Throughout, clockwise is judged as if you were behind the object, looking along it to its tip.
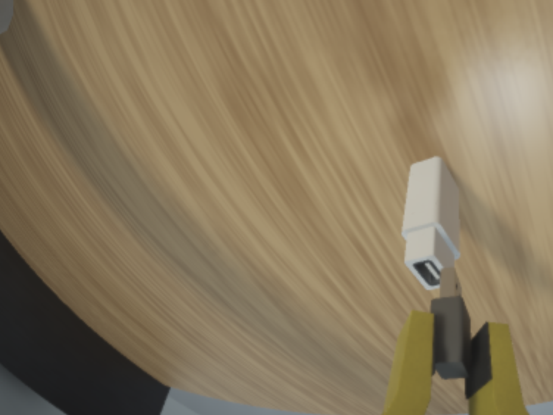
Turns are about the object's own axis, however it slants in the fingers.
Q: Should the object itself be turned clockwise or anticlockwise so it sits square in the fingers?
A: Clockwise

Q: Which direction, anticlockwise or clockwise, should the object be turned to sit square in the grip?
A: Clockwise
